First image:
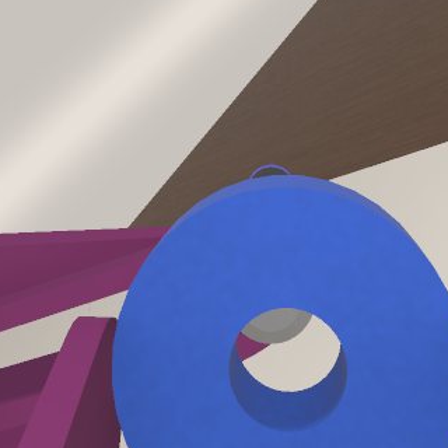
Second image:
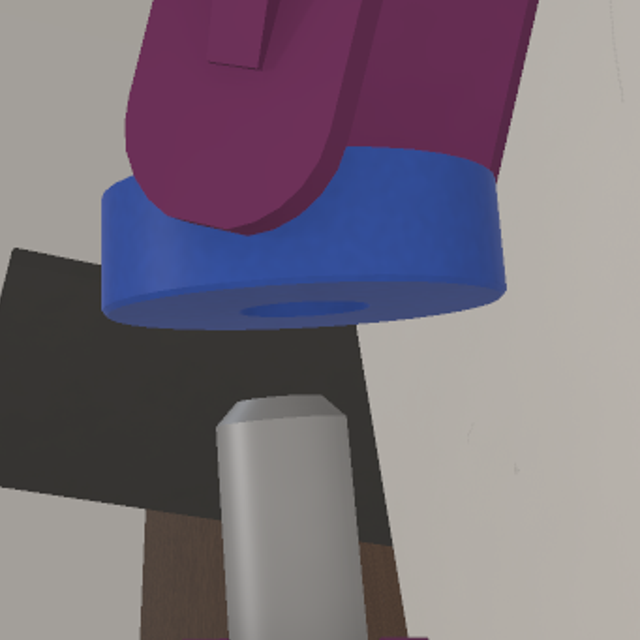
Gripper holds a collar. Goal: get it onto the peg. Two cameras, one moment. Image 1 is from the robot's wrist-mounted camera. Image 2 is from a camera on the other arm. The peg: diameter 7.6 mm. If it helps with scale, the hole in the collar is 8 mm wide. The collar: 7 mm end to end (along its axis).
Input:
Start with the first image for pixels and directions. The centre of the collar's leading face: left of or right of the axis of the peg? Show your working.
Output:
Leading end at [288, 336], peg at [270, 299]
Gap along the axis ≈ 5.2 mm
Pushed straight on, it lands at [286, 318]
Its miss has a component of 16.2 px right
Scale that way ≈ 12.22 px/mm
Offset = 16.2 / 12.22 = 1.3 mm
Answer: right
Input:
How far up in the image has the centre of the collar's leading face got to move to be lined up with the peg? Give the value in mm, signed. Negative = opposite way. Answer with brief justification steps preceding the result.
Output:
Leading end at [288, 336], peg at [270, 299]
Gap along the axis ≈ 5.2 mm
Pushed straight on, it lands at [286, 318]
Its miss has a component of 19.1 px down in the image
Scale that way ≈ 12.85 px/mm
Offset = 19.1 / 12.85 = 1.5 mm
Answer: 1.5
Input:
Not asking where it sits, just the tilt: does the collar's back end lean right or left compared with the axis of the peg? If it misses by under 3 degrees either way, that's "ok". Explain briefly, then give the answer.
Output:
Leading end at [288, 336]
10 mm back along its center line: [287, 387]
If it were straight, that would be at [291, 379]
The difference has a component of 3.5 px left
At about 15.75 px/mm, that's 3.5 / 15.75 = 0.2 mm
Its back end leans asin(0.2 / 10) = 1° that way, so its leading end points right
Answer: ok
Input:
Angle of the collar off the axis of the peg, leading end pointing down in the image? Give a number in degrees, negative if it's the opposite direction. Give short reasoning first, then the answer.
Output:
Leading end at [288, 336]
10 mm back along its center line: [287, 387]
If it were straight, that would be at [291, 379]
The difference has a component of 7.7 px down in the image
At about 16.78 px/mm, that's 7.7 / 16.78 = 0.5 mm
Its back end leans asin(0.5 / 10) = 3° that way, so its leading end points up in the image
Answer: -3
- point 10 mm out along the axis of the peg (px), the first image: [270, 332]
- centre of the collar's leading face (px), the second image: [304, 309]
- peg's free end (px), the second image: [279, 399]
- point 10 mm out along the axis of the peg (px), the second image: [266, 231]
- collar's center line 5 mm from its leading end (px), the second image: [299, 227]
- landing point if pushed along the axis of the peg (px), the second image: [312, 397]
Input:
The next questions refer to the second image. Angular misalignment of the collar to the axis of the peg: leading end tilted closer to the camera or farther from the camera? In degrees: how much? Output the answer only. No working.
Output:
2 degrees farther
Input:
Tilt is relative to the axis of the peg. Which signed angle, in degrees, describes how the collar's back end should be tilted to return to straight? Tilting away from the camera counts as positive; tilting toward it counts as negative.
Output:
+2°
